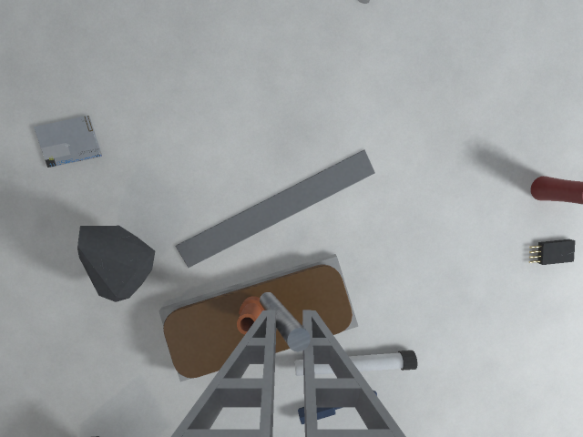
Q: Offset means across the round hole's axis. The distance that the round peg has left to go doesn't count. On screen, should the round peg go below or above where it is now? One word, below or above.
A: below

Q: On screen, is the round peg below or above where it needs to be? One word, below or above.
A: above

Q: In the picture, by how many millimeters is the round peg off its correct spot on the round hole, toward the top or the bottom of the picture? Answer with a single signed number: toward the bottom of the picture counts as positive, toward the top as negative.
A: -19.6 mm

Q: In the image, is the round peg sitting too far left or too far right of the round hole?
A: Right

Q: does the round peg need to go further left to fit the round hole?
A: yes

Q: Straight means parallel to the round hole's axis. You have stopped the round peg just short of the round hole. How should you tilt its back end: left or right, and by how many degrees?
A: Left, 13°

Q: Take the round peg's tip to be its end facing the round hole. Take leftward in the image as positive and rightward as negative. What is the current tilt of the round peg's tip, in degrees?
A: 13°
